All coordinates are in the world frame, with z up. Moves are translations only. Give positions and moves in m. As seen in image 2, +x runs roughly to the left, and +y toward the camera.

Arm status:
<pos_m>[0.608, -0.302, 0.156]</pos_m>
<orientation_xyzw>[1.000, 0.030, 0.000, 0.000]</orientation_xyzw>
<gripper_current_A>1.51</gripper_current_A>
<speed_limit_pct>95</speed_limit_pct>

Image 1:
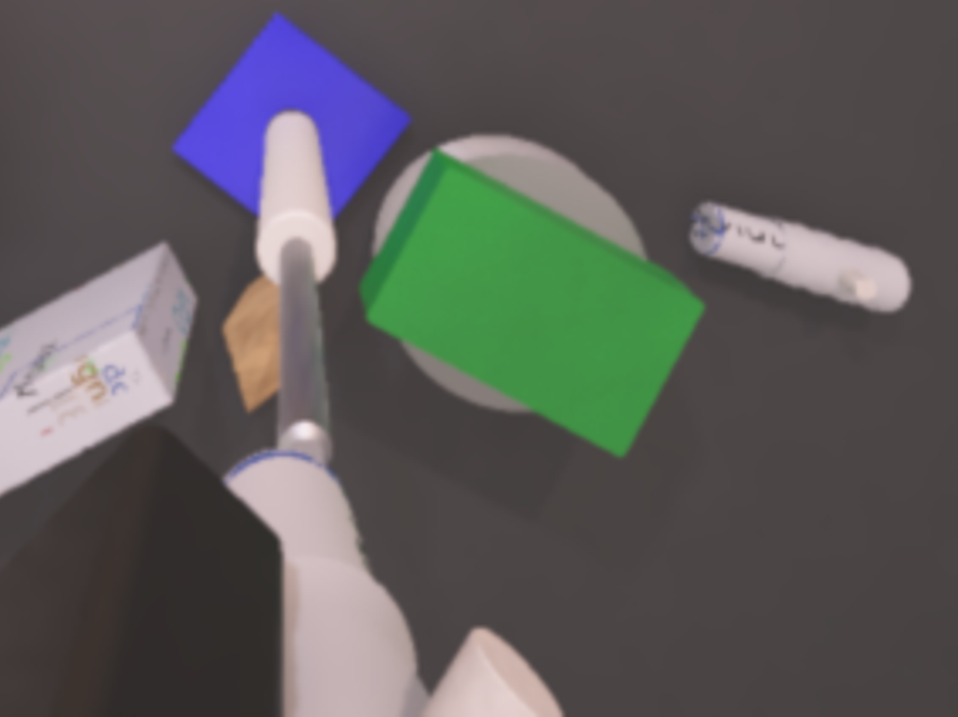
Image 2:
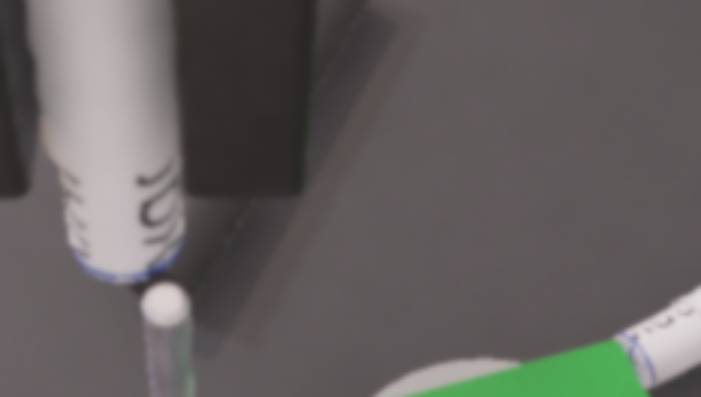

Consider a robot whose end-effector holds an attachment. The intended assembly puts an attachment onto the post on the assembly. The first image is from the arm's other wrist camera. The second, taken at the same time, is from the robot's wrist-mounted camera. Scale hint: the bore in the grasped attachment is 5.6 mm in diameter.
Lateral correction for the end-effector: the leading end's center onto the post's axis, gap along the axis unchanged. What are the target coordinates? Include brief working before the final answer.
Now at [0.608, -0.302, 0.156]
Move by [-0.004, 0.000, 0.000]
x: 0.608 - 0.004 = 0.604
y: -0.302 + 0.000 = -0.302
z: 0.156 + 0.000 = 0.156
So: [0.604, -0.302, 0.156]
